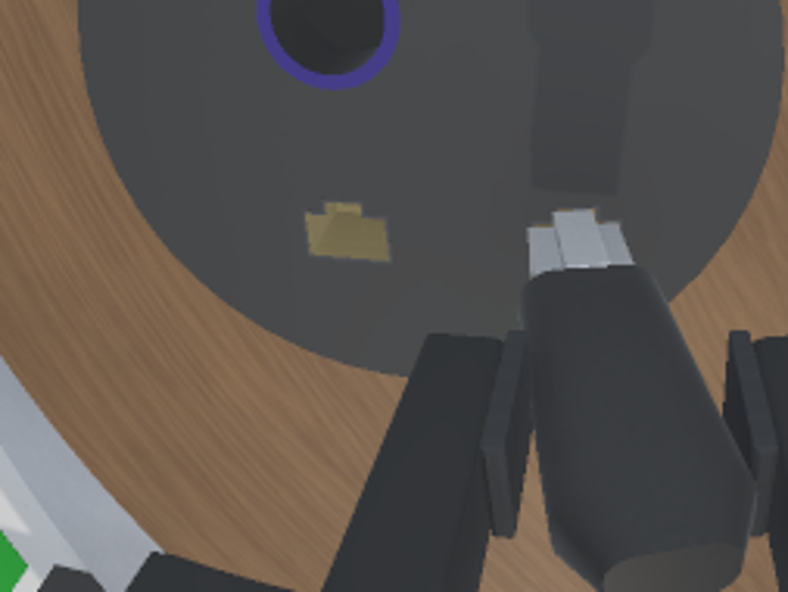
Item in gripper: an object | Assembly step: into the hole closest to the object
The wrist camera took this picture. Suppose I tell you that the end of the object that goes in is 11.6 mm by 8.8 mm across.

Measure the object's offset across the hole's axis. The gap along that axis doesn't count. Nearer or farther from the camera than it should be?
nearer
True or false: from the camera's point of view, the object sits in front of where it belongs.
True
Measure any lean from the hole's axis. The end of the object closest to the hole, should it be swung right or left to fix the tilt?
It should be swung right.
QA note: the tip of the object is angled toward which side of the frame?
Left
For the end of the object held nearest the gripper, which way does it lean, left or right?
right
